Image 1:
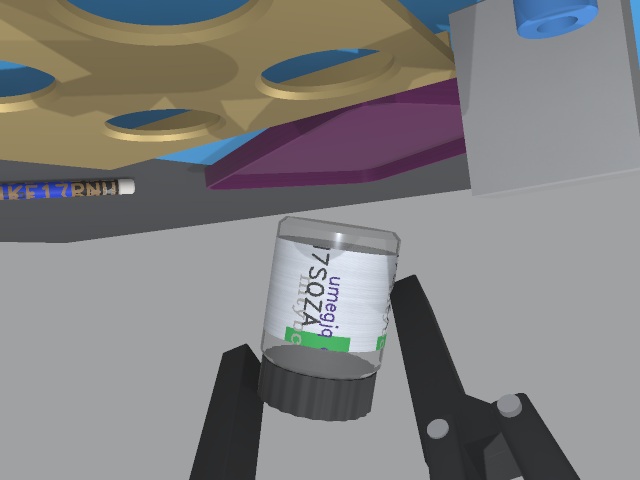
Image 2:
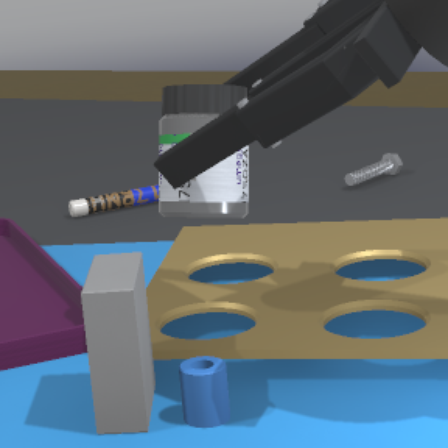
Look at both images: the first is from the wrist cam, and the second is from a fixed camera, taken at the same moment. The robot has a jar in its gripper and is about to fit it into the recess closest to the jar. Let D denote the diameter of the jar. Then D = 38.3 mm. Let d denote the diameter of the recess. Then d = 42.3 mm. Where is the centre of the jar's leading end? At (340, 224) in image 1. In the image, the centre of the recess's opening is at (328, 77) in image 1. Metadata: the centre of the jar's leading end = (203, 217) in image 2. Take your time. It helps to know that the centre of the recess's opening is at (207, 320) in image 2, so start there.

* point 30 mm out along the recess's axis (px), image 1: (339, 171)
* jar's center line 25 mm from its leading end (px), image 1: (328, 303)
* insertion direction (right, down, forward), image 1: [-0.12, -0.99, 0.03]
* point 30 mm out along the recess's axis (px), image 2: (201, 254)
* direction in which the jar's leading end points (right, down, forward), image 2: [-0.01, 1.00, -0.02]
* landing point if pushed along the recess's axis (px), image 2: (212, 319)
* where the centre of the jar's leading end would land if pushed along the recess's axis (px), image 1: (322, 76)
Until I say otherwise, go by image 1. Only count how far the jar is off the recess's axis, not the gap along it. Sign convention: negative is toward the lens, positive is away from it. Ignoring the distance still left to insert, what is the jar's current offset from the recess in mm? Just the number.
-1.5
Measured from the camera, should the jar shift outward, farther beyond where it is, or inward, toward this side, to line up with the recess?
Outward
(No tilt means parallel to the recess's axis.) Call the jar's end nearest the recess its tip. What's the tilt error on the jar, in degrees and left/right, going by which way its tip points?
15.6° right
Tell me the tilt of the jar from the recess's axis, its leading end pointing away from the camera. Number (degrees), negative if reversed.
-4.7
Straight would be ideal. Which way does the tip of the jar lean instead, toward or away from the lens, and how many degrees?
Toward the lens, 4.7°
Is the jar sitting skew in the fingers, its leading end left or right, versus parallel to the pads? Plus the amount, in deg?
32.3° right
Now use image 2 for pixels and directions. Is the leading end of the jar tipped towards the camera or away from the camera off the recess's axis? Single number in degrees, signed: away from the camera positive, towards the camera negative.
-15.2
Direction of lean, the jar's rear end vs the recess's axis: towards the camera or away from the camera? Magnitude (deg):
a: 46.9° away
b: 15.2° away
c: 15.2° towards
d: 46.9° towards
b
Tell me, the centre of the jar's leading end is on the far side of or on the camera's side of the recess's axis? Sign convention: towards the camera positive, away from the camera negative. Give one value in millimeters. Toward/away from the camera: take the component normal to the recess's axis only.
-0.4
